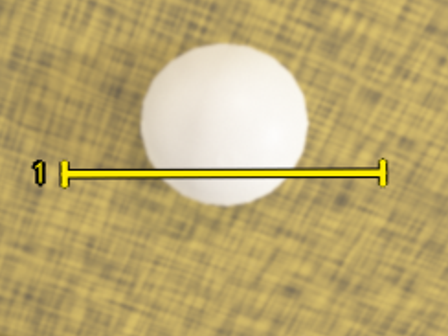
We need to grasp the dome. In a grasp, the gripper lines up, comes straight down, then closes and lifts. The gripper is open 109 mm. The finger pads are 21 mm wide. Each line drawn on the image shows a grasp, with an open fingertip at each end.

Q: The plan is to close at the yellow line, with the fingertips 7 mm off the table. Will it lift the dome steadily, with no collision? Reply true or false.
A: true
